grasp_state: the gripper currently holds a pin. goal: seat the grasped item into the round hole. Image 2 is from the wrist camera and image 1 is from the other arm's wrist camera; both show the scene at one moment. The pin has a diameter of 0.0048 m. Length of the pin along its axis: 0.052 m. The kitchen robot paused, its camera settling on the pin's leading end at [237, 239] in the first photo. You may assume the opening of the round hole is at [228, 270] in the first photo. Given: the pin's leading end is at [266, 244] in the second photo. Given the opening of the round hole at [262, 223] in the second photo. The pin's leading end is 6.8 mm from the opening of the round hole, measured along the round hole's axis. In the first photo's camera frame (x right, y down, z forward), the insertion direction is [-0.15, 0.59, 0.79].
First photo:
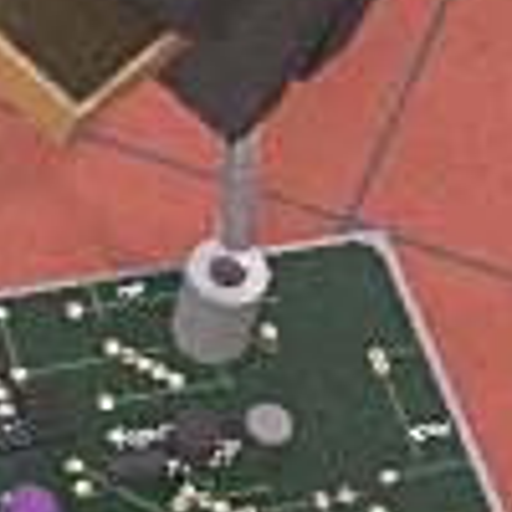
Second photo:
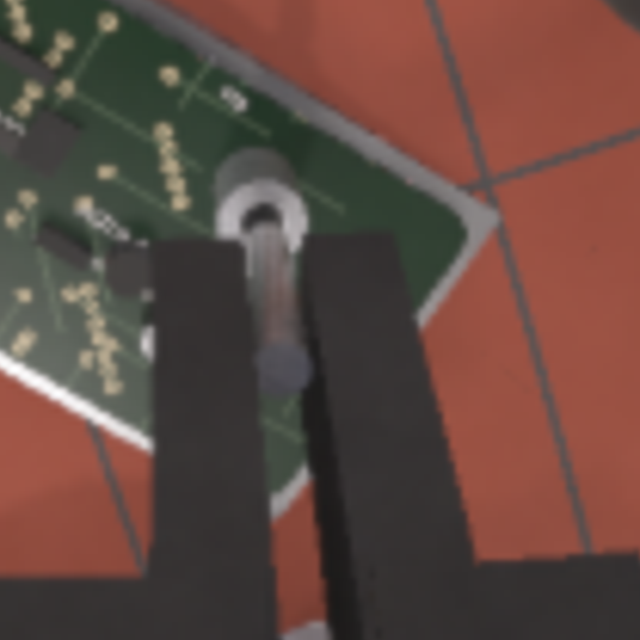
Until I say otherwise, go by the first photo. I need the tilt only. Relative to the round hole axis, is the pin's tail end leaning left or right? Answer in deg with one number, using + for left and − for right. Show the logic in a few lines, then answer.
Tip at [237, 239]
10 mm back along its center line: [239, 185]
If it were straight, that would be at [251, 190]
The difference has a component of 13.3 px left
At about 8.2 px/mm, that's 13.3 / 8.2 = 1.6 mm
Its tail end leans asin(1.6 / 10) = 9° that way, so its tip points right
So: +9
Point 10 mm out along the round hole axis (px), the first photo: [241, 223]
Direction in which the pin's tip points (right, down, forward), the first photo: [0.00, 0.65, 0.76]
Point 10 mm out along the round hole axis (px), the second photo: [268, 254]
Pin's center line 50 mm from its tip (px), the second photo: [280, 362]
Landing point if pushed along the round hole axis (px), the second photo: [262, 223]
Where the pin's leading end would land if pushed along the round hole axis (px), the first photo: [228, 271]
